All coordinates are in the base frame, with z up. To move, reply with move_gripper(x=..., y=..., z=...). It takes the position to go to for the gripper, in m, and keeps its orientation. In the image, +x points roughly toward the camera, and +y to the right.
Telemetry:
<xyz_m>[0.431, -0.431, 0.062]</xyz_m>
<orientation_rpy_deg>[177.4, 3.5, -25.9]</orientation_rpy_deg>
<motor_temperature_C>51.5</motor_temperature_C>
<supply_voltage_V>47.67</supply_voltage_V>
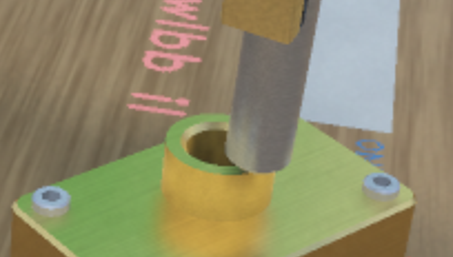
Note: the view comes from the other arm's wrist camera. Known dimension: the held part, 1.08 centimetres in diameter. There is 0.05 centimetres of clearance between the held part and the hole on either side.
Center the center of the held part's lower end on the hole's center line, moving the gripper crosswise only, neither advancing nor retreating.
move_gripper(x=0.424, y=-0.436, z=0.062)
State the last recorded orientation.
[177.4, 3.5, -25.9]
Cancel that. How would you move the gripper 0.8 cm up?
move_gripper(x=0.431, y=-0.431, z=0.070)
